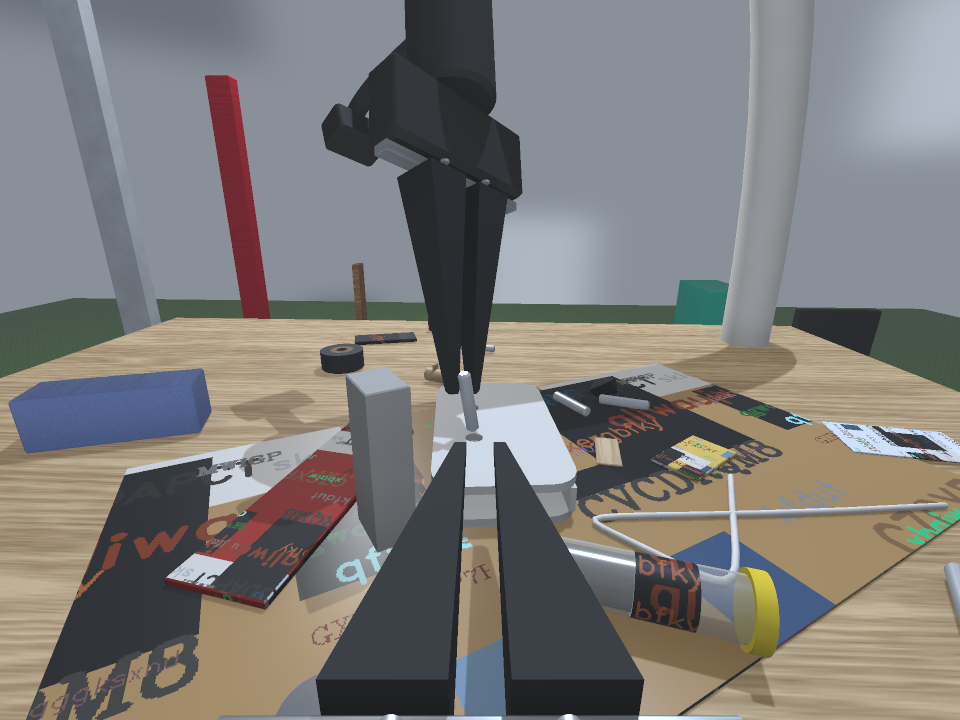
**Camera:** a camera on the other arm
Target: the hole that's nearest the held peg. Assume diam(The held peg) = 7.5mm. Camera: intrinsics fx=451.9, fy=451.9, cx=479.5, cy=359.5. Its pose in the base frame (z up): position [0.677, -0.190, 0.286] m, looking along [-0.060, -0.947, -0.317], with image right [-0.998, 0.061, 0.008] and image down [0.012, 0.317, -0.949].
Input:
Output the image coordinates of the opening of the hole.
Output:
(474, 437)
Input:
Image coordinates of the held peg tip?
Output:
(472, 429)
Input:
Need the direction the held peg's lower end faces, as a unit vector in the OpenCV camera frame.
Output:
[0.13, 0.88, 0.46]
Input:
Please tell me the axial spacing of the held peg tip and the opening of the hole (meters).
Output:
0.0016 m
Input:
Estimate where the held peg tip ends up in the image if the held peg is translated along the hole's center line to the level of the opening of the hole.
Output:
(472, 431)
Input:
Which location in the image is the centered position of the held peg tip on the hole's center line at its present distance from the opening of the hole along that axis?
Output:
(474, 434)
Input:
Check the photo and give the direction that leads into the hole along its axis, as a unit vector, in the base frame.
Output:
[0.00, 0.00, -1.00]
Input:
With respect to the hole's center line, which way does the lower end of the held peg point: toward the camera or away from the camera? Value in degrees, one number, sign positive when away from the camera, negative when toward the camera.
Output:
9
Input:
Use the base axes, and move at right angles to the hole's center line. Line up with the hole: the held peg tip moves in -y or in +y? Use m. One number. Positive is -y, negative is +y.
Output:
-0.0075
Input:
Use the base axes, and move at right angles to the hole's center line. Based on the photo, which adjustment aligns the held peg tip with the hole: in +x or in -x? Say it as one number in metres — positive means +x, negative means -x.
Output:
-0.0005
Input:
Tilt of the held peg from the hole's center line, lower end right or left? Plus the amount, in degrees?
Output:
right, 8 degrees
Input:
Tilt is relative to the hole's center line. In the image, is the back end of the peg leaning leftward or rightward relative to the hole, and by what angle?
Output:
Leftward, 8°
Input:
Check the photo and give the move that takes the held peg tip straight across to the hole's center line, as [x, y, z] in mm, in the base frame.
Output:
[-0.5, 7.5, 0.0]
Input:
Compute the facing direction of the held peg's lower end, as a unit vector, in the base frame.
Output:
[-0.15, -0.14, -0.98]
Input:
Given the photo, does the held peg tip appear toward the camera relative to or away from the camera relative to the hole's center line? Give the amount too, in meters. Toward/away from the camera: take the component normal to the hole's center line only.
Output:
away, 0.0075 m
